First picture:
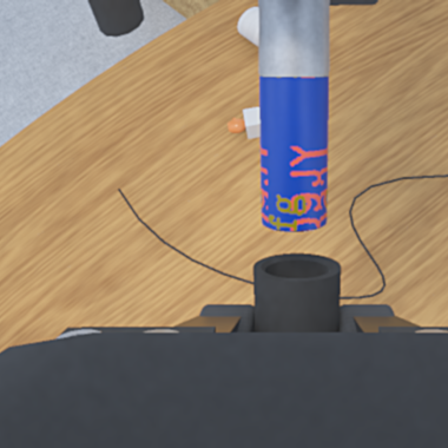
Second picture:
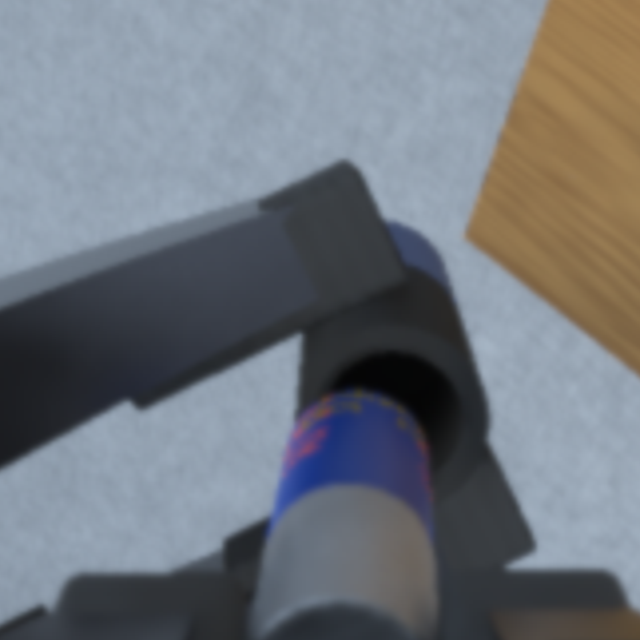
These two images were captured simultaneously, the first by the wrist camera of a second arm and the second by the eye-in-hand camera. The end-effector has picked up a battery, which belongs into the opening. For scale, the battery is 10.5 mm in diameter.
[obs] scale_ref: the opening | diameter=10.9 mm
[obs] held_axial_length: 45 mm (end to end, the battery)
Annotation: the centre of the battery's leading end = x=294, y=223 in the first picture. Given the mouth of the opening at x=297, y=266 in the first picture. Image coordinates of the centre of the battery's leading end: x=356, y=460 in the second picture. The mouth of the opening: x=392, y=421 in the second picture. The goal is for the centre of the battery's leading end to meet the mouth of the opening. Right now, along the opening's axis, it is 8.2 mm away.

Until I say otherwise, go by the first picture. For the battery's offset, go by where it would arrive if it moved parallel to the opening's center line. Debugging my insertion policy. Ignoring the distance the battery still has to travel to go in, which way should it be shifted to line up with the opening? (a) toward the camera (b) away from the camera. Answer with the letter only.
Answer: b

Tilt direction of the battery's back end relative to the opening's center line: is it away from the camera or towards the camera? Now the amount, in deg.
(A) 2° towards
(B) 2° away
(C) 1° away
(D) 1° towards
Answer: A

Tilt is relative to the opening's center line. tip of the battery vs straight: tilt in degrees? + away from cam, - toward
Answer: +2°
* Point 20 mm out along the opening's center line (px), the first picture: x=297, y=148
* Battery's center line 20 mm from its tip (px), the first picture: x=294, y=99
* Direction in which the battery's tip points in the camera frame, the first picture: [0.00, 0.89, 0.47]
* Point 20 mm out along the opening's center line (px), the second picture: x=400, y=493
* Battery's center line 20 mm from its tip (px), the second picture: x=350, y=547
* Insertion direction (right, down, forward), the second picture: [-0.02, -0.37, 0.93]
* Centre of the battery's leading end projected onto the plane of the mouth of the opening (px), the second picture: x=355, y=432
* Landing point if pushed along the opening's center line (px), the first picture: x=294, y=271
